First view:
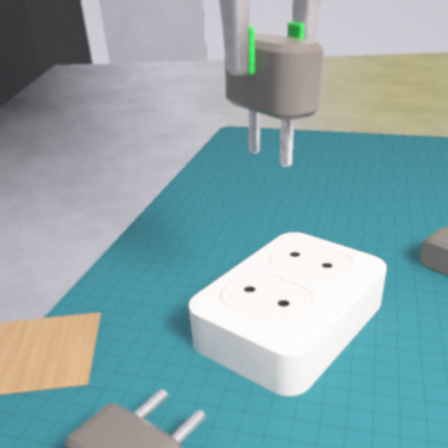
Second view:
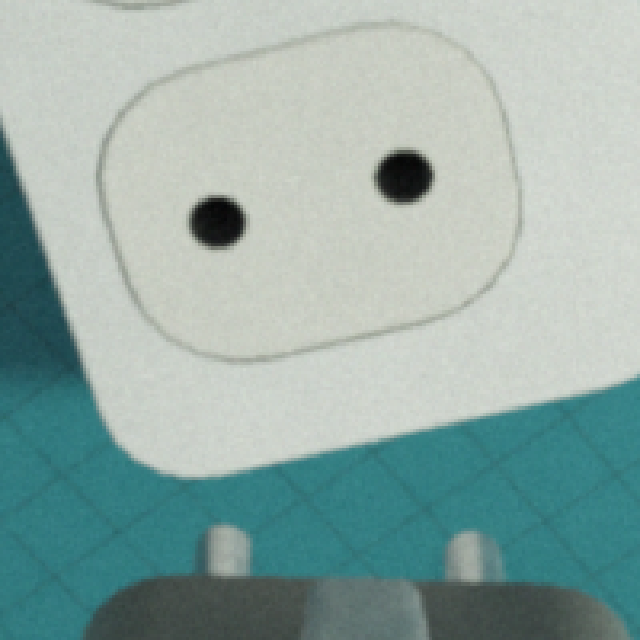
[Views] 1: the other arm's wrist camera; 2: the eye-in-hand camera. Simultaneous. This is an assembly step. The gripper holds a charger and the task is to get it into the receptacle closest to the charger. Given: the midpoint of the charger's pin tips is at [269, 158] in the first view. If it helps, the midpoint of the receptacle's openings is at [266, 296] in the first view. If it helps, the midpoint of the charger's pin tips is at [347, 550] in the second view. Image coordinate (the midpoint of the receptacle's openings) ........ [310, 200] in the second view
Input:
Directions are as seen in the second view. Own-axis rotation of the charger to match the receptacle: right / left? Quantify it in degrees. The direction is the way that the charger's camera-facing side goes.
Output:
left, 16°
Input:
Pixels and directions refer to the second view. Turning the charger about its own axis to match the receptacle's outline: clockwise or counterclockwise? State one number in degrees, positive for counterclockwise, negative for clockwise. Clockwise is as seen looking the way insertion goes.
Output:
+16
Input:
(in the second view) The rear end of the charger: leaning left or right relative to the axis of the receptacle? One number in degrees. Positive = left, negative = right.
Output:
0
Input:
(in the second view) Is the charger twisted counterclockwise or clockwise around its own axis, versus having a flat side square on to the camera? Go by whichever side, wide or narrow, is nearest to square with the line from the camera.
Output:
clockwise
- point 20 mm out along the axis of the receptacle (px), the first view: [266, 258]
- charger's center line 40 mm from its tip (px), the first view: [272, 40]
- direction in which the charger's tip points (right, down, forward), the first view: [-0.01, 0.84, 0.54]
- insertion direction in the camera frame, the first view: [0.02, 0.82, 0.57]
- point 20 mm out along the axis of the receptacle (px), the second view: [314, 291]
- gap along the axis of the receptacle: 64.8 mm
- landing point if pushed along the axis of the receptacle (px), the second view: [326, 195]
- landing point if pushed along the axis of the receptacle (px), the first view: [269, 297]
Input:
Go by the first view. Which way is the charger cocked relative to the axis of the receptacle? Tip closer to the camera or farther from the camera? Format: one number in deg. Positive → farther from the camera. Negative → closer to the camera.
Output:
-2
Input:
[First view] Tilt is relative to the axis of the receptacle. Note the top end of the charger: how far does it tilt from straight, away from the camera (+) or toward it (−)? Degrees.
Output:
2°
